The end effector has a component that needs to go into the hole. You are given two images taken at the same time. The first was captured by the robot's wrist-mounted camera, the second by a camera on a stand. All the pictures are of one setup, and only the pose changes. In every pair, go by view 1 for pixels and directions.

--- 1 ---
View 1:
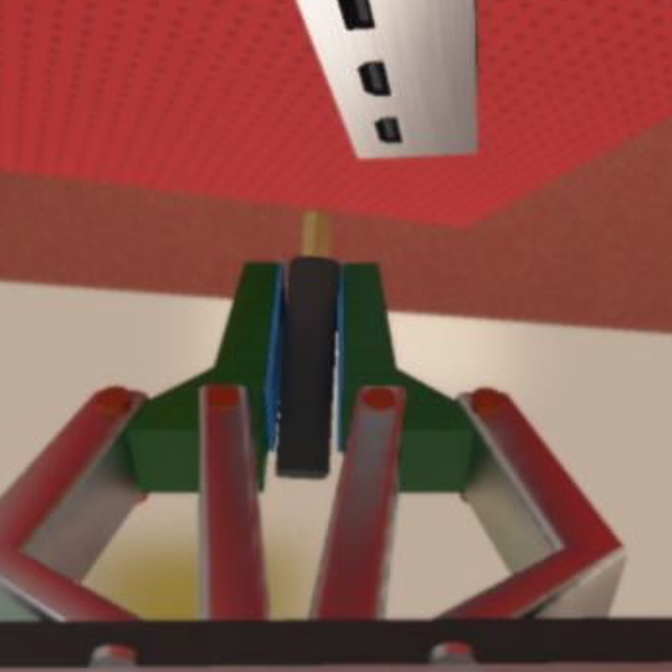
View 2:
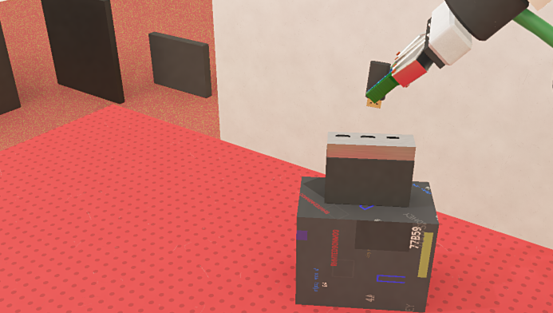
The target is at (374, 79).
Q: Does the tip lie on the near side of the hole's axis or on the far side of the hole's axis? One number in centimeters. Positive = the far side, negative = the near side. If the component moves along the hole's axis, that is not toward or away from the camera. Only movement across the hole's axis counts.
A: -0.25

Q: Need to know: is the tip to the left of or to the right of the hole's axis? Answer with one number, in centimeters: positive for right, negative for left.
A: -1.03

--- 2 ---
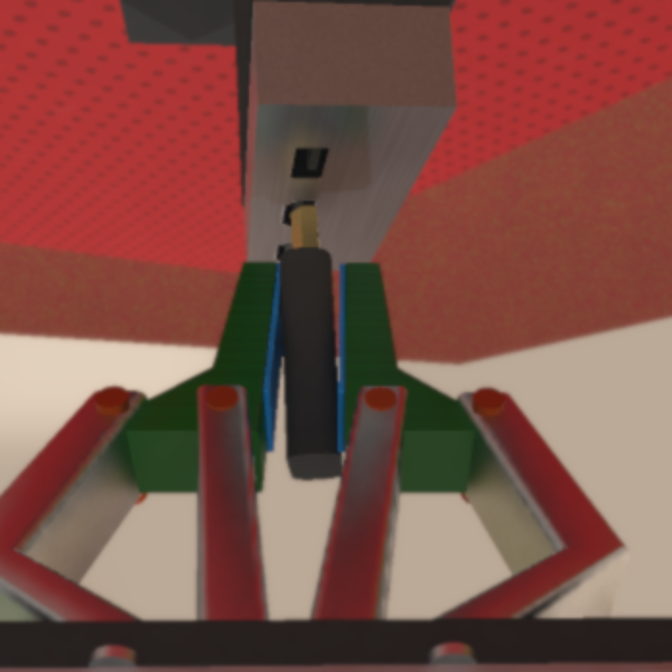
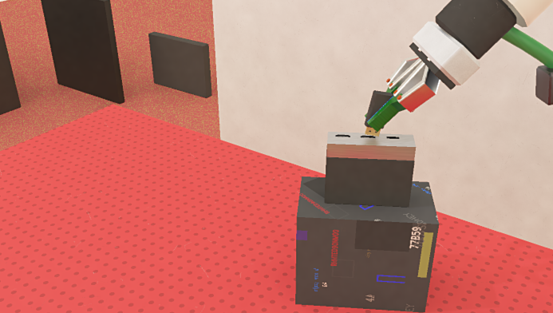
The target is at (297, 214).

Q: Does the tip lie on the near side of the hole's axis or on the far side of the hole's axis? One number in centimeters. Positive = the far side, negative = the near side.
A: -0.33

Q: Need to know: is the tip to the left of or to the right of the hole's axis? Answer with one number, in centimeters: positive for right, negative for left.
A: +0.13

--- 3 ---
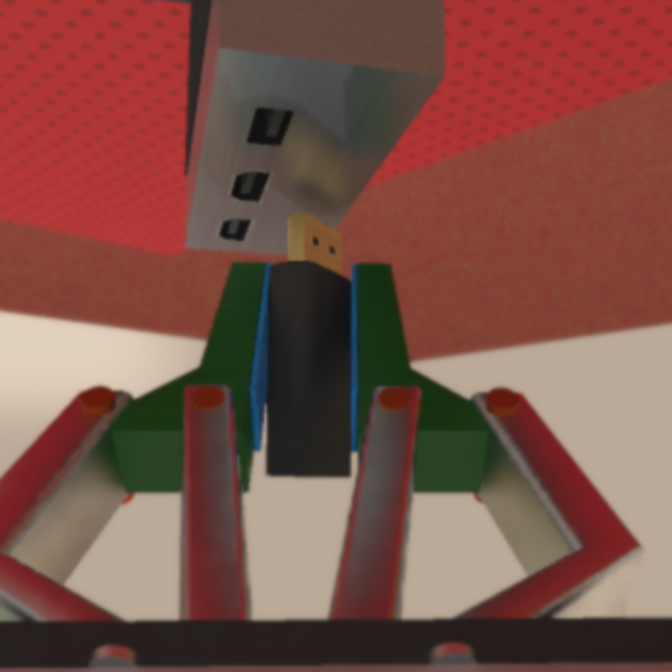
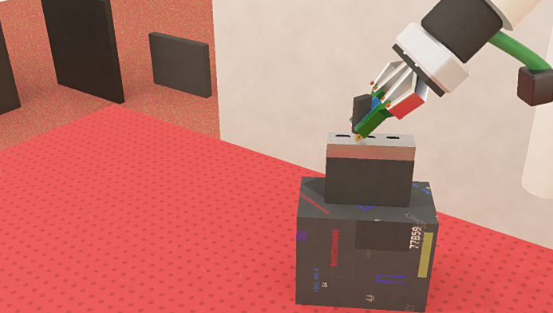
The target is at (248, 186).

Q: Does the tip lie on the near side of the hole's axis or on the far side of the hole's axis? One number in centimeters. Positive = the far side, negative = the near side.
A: +1.00

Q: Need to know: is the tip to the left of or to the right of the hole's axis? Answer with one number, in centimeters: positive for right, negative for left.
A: +1.09
